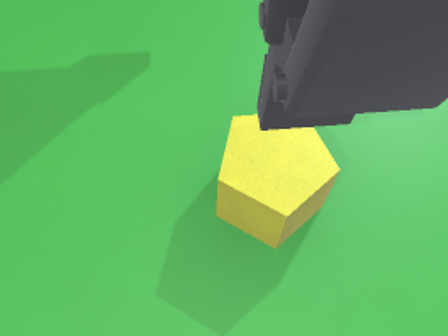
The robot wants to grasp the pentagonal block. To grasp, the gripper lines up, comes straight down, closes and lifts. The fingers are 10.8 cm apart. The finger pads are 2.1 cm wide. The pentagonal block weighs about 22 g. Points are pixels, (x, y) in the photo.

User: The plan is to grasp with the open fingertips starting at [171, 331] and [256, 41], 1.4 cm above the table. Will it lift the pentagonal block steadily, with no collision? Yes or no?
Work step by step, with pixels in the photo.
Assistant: Way in: clear.
The fingers overlap it by 1.3 cm from their tips.
Width at the pads: 2.8 cm
Once gripped, the pads press on it about 20° from head-on.
Weight: about 22 g
Center of mass: [271, 177], 1.3 cm horizontally from the middle of where it's gripped
The pads can hold that.
Answer: Yes
